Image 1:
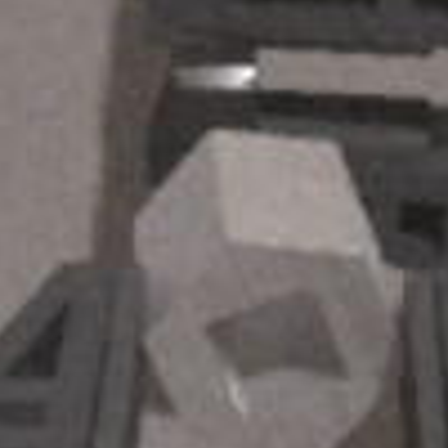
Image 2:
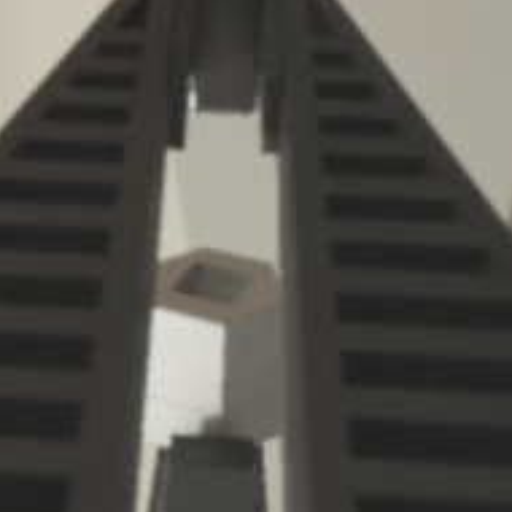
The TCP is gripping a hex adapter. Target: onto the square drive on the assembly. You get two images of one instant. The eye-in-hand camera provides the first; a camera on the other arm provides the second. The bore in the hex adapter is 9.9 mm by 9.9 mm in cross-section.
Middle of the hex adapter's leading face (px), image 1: [255, 231]
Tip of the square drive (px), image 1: [212, 116]
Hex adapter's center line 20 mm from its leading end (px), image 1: [274, 337]
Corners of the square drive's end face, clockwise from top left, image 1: [174, 81], [250, 81], [249, 150], [174, 150]
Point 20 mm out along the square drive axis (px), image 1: [211, 201]
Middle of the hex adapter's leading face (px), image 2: [213, 283]
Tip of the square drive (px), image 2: [223, 104]
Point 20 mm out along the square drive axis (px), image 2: [218, 225]
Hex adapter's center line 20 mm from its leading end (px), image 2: [208, 400]
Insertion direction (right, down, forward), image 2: [0.02, -0.94, -0.34]
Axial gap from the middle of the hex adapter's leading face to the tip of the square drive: 27.3 mm
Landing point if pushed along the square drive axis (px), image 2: [219, 117]
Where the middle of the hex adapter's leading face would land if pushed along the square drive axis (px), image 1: [252, 111]
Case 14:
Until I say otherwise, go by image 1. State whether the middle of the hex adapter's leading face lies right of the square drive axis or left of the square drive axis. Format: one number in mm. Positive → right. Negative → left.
4.1
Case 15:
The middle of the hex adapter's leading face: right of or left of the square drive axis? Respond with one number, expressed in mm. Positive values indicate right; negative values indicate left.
4.1
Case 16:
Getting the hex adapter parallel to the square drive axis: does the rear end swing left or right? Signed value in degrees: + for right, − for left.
-4
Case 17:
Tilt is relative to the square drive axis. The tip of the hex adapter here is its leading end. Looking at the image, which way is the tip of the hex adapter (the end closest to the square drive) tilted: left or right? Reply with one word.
left
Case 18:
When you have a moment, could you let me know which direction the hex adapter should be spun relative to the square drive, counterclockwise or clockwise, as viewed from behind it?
Clockwise
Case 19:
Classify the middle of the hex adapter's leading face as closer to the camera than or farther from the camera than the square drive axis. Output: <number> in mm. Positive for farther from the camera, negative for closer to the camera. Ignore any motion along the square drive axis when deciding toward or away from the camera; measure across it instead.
-0.4
